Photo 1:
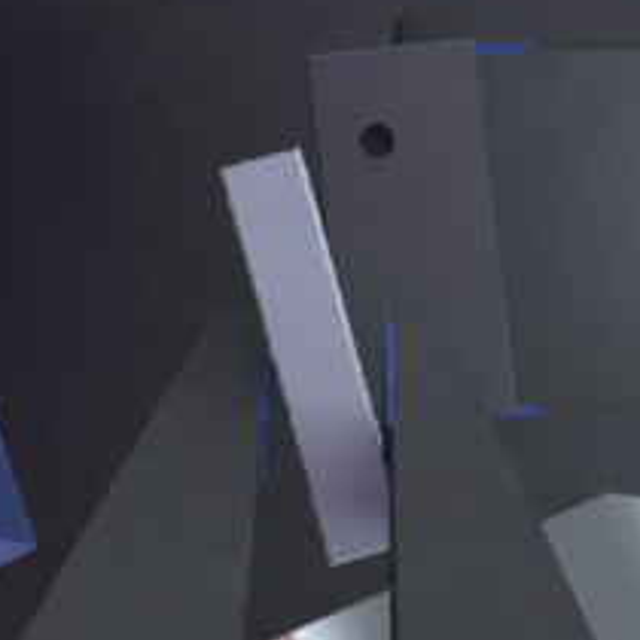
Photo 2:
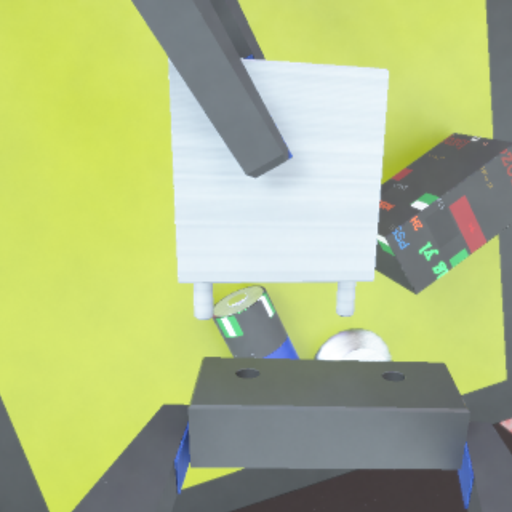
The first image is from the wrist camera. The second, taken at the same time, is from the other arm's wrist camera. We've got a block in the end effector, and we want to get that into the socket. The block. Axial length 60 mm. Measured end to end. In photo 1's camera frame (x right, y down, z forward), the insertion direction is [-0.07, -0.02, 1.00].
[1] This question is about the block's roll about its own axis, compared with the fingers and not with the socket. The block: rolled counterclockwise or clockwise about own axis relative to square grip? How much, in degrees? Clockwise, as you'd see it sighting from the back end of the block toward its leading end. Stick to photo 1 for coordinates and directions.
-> 18.0° counterclockwise
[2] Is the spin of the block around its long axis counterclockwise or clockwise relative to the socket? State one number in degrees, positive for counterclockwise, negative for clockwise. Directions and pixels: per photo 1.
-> 8.7
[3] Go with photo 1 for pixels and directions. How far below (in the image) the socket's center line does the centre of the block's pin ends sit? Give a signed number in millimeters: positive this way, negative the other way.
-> 13
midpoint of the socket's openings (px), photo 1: (389, 248)
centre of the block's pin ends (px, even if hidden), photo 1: (319, 329)
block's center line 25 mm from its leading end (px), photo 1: (317, 338)
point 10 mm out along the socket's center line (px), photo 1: (391, 248)
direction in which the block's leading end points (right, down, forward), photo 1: [-0.07, -0.02, 1.00]
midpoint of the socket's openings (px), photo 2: (321, 374)
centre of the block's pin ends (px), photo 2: (276, 316)
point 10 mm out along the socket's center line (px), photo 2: (323, 337)
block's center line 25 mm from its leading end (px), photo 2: (277, 219)
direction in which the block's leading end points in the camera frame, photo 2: [-0.07, 0.91, 0.41]
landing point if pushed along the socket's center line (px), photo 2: (275, 353)
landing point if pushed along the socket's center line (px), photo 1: (320, 325)
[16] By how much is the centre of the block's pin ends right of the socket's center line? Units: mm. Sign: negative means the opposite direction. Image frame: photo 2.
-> -12
